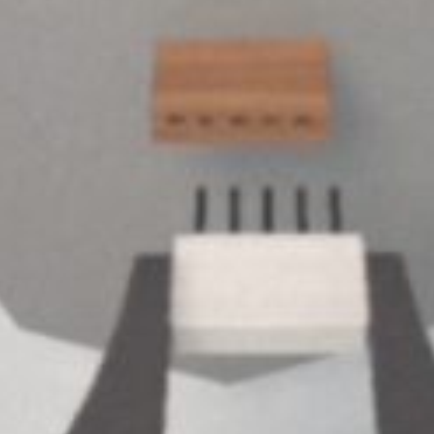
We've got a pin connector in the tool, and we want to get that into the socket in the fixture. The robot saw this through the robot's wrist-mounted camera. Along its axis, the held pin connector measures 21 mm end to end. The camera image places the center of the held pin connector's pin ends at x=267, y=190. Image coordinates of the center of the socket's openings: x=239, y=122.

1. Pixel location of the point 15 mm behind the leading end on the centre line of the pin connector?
x=268, y=292

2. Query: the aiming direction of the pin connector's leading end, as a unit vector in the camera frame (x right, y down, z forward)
[0.01, -0.61, 0.80]

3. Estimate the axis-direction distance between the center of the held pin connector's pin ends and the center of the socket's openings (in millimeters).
9.8

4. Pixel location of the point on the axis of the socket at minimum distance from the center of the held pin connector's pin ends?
x=238, y=180

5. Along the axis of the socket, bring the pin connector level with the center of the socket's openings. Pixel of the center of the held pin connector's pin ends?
x=267, y=131

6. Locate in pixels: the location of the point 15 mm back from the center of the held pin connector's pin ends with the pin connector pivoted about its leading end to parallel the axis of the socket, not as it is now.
x=268, y=292

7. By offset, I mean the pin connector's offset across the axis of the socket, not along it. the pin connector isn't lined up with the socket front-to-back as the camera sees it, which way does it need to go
forward, toward the camera

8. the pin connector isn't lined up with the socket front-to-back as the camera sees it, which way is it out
back, away from the camera

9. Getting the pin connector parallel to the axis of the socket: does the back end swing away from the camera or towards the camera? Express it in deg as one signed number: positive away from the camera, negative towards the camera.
0.0
